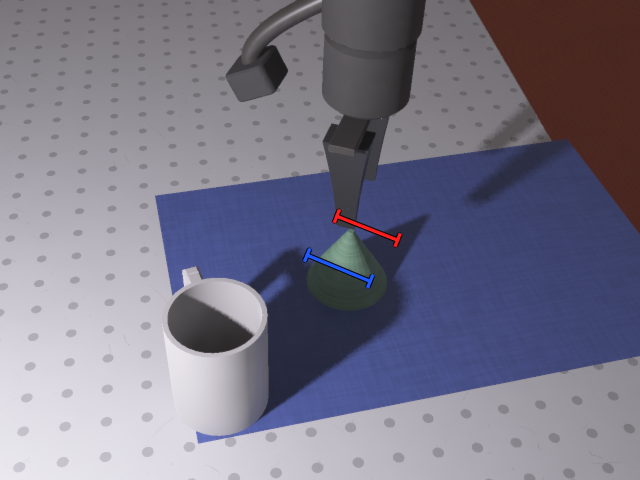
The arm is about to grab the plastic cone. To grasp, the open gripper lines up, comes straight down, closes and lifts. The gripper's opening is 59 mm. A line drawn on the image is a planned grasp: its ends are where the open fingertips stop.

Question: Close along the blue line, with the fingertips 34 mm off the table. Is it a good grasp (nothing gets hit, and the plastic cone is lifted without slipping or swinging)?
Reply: No
